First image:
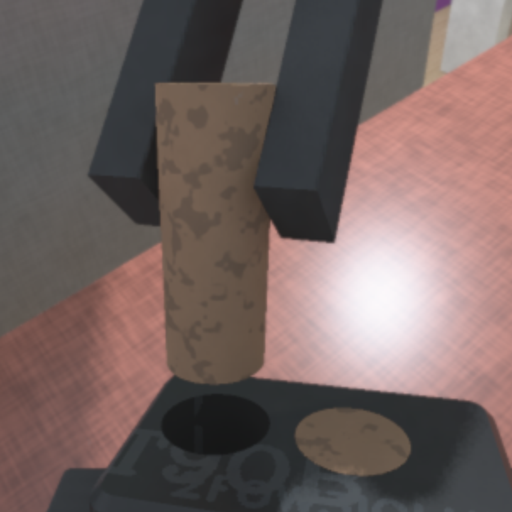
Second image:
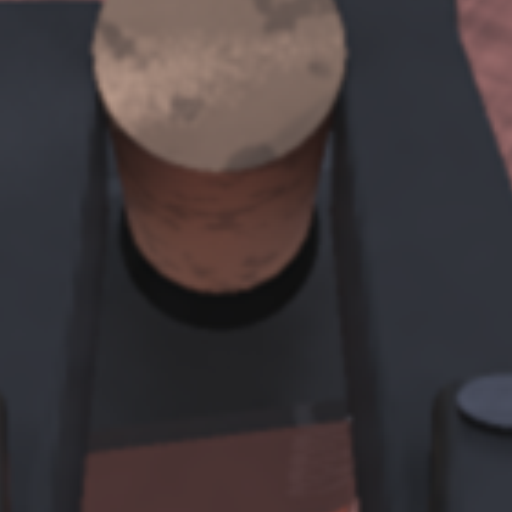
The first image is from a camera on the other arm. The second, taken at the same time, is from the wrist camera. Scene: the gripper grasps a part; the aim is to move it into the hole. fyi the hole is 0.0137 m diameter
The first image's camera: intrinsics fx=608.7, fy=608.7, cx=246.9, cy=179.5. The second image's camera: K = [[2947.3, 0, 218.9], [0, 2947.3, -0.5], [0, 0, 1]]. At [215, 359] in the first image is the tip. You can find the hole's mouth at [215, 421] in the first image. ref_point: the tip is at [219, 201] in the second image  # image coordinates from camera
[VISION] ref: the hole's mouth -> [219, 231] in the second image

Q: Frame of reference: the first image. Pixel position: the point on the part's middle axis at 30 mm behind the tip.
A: [215, 116]
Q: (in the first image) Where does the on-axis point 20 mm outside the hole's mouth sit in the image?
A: [215, 269]
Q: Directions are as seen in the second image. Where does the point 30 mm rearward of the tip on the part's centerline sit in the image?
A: [219, 69]
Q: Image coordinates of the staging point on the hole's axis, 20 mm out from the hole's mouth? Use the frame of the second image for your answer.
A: [219, 155]
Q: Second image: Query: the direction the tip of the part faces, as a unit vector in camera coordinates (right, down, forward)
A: [0.00, 0.31, 0.95]
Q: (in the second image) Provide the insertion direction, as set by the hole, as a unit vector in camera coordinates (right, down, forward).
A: [0.00, 0.31, 0.95]
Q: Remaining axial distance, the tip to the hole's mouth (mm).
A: 8.4 mm
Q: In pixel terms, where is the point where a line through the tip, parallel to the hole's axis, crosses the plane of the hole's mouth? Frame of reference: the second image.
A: [219, 231]
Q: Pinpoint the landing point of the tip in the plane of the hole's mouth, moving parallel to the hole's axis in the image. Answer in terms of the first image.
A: [215, 421]
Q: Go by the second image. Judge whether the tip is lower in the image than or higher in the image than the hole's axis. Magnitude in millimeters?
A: 0.0 mm
